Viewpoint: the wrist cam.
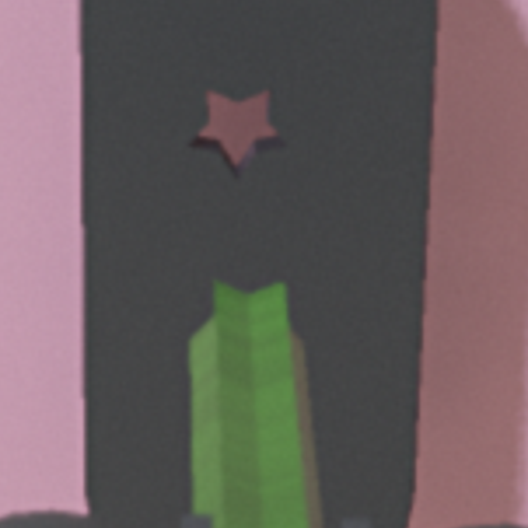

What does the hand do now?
Move the held object 1.4 mm away from the viewer. Then push it straight in.
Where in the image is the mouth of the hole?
(238, 131)
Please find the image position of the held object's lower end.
(246, 321)
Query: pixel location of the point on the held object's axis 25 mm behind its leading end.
(258, 498)
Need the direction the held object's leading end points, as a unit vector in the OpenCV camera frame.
[0.10, -0.41, 0.91]
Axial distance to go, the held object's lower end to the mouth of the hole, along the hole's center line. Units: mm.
40.0 mm
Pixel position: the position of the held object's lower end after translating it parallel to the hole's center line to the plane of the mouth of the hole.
(233, 115)
